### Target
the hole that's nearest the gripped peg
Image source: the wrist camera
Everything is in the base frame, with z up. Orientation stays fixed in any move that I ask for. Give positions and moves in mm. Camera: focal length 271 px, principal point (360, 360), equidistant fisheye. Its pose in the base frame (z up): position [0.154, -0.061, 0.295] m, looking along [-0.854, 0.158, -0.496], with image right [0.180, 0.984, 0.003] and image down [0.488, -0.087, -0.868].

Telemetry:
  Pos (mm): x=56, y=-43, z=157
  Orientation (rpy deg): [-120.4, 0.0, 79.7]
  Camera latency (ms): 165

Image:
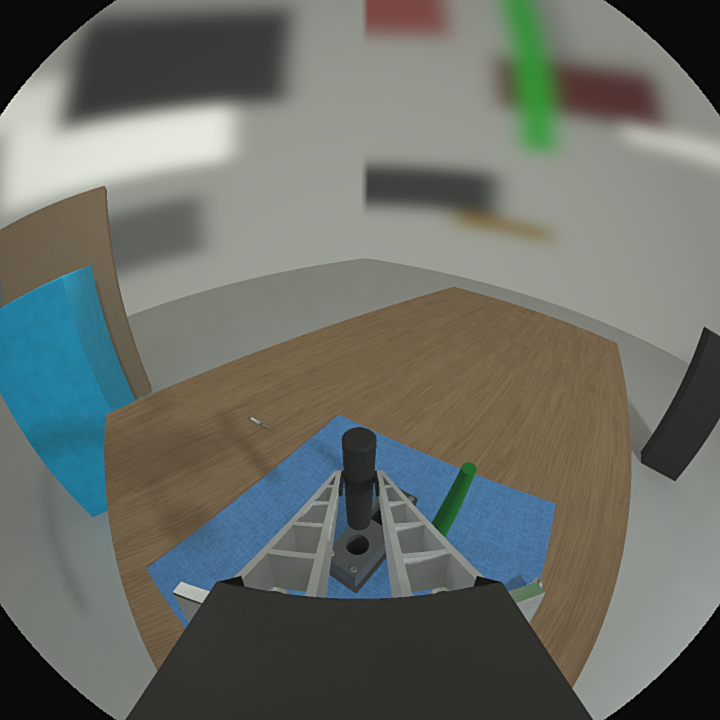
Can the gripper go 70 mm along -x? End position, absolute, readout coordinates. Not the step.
x=-14, y=-43, z=157
